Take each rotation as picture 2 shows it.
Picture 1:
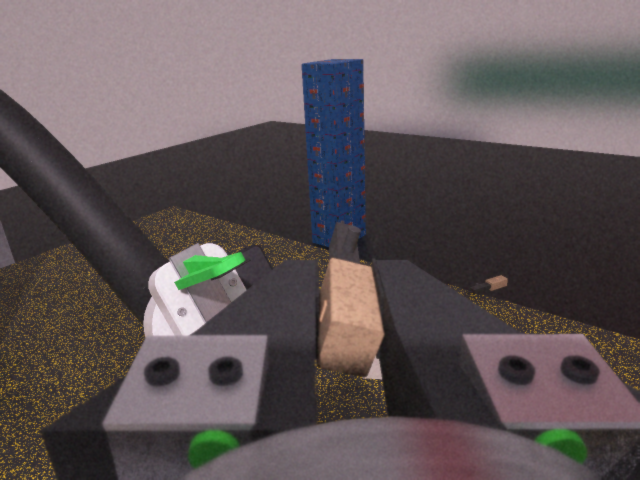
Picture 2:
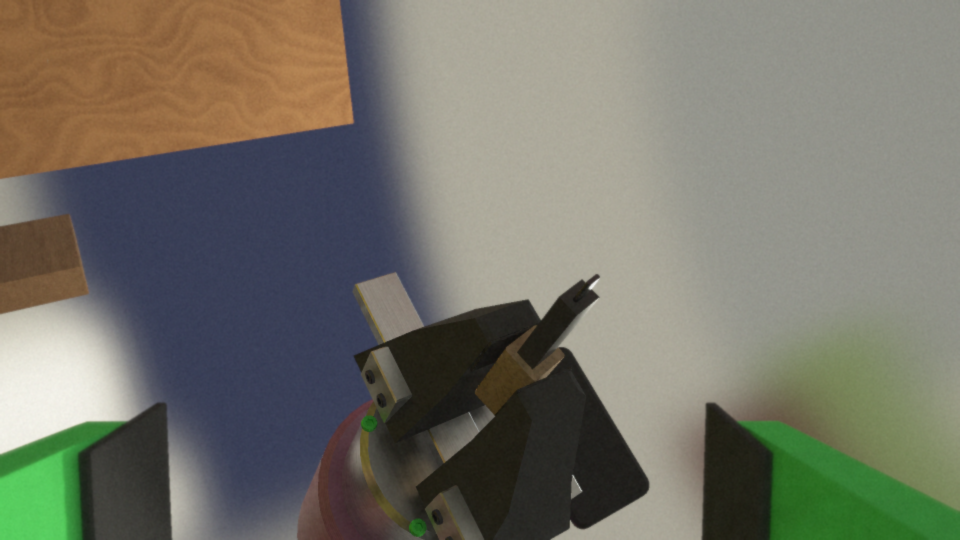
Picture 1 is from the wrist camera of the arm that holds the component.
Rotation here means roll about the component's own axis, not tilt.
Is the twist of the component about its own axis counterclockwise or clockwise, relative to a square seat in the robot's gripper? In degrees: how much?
15° counterclockwise
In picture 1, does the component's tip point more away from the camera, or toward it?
away
